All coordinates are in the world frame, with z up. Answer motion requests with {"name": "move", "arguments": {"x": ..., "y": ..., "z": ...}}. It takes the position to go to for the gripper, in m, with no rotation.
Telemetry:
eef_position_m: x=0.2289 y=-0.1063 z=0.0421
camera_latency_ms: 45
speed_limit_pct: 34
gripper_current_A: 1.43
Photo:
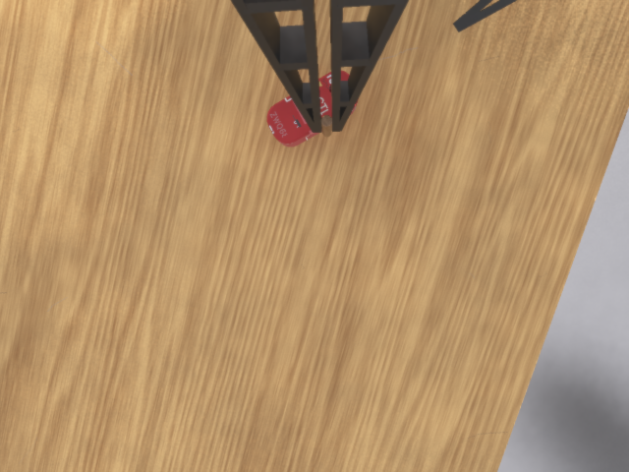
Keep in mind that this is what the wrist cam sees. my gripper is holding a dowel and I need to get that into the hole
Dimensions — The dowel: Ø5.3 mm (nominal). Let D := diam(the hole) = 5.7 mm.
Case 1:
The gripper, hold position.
{"name": "move", "arguments": {"x": 0.2289, "y": -0.1063, "z": 0.0421}}

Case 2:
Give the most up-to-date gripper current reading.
1.43 A
